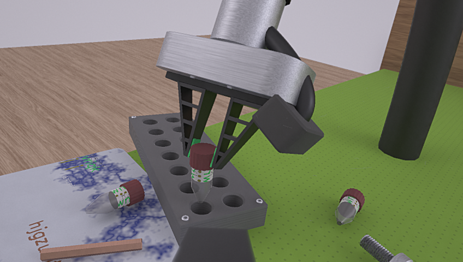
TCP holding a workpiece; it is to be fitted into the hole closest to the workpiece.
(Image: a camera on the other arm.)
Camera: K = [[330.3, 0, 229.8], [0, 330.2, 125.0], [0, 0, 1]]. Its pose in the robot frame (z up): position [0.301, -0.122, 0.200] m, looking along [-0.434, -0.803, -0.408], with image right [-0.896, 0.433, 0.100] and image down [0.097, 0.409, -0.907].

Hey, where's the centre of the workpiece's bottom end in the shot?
(200, 201)

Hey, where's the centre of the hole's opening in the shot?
(201, 206)

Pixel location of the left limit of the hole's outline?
(190, 205)

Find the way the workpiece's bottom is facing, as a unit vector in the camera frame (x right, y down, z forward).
[-0.09, 0.92, 0.38]

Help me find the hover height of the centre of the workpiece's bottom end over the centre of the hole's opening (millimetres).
4.3 mm

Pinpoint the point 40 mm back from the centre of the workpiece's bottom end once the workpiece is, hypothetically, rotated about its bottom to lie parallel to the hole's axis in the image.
(203, 160)

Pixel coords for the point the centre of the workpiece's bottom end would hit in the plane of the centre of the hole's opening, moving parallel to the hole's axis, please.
(200, 205)

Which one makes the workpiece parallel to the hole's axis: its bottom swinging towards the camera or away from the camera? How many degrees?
Away, 2°

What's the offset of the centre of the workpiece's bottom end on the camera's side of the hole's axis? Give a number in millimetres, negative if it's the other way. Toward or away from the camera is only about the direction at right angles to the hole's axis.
-0.6

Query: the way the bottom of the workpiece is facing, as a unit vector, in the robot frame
[0.01, 0.04, -1.00]

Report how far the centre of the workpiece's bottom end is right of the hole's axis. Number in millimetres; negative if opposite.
-1.2

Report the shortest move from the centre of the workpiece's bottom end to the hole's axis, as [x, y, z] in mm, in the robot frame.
[-0.8, 1.0, 0.0]
